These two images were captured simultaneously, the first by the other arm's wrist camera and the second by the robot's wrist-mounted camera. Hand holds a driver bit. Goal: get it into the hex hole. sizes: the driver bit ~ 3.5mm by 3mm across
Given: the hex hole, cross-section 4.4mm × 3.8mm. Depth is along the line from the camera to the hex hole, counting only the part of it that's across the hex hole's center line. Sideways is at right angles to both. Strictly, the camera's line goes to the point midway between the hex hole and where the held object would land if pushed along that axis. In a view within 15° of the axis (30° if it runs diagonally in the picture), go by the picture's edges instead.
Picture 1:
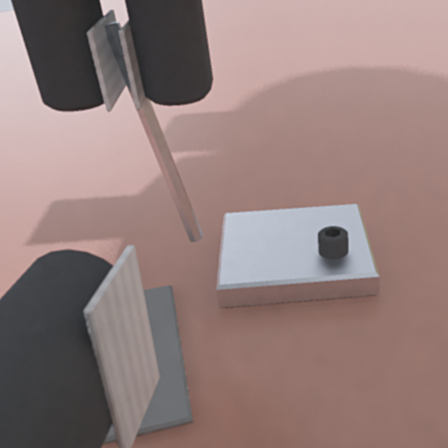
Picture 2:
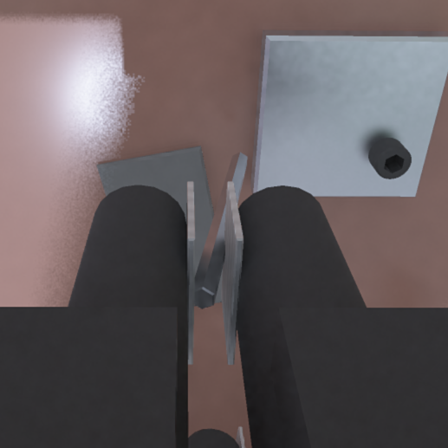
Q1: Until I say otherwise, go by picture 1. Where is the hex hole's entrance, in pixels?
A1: [332, 232]

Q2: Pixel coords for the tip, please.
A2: [197, 239]

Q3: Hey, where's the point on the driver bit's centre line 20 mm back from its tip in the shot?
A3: [165, 160]

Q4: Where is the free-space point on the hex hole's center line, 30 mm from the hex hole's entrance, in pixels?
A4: [328, 109]

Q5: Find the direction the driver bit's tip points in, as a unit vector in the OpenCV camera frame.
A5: [0.21, 0.82, 0.53]

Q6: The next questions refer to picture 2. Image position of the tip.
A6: [239, 159]

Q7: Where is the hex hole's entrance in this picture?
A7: [394, 164]

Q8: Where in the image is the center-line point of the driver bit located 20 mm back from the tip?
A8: [228, 201]

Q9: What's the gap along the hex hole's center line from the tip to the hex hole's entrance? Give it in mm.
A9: 0 mm

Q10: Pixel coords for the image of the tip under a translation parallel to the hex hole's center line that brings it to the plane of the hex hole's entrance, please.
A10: [239, 158]

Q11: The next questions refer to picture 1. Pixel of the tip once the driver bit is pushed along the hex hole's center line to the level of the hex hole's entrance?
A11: [197, 240]

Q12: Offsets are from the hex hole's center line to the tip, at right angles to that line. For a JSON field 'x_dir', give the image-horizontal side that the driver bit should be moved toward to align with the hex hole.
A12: right

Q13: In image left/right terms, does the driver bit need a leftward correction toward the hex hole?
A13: No

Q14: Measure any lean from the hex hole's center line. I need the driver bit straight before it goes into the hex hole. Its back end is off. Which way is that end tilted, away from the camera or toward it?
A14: Away from the camera.

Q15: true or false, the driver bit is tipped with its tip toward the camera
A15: true

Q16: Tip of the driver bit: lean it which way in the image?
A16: Left

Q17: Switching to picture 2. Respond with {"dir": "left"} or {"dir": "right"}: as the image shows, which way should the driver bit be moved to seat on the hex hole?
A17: {"dir": "right"}

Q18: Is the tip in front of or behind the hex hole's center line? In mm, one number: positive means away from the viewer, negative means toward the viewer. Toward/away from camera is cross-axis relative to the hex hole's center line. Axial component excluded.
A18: -18

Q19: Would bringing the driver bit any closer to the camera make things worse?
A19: Yes
